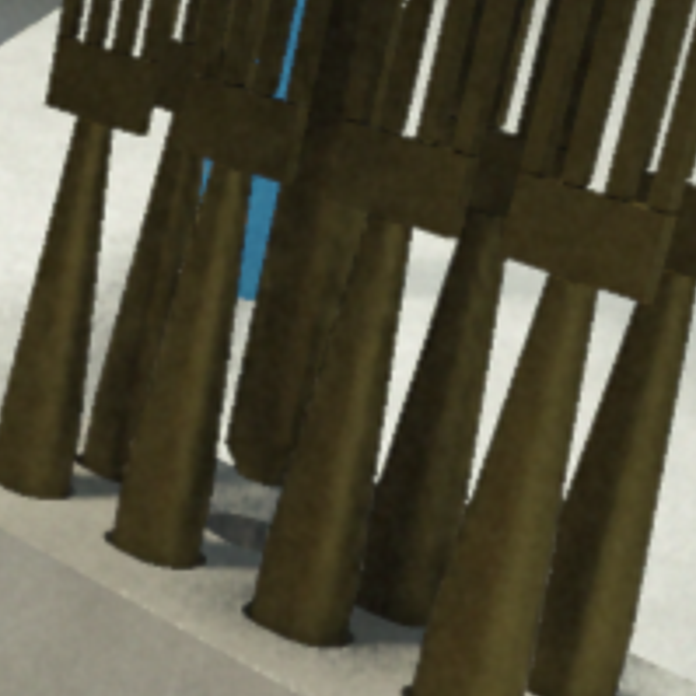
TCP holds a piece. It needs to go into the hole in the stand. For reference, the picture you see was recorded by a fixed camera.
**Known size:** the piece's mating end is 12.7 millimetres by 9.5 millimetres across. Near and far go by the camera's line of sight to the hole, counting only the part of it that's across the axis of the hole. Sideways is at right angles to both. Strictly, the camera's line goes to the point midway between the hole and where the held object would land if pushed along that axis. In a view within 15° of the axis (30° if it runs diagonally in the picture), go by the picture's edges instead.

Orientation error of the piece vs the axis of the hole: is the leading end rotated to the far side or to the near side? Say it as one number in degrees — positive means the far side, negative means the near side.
0
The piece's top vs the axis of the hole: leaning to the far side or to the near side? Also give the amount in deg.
0 degrees
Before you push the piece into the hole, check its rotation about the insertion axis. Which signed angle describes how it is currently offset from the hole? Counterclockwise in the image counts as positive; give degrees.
+11°
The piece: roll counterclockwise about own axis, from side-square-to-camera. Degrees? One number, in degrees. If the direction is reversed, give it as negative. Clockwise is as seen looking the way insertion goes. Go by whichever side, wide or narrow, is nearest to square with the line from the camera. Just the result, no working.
-28
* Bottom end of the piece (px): [263, 478]
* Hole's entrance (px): [249, 532]
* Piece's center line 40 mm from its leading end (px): [324, 201]
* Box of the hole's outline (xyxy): [198, 512, 300, 553]
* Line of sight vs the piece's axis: 72 degrees
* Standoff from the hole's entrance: 8.4 mm
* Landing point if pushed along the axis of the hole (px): [251, 533]
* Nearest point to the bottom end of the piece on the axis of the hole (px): [261, 477]
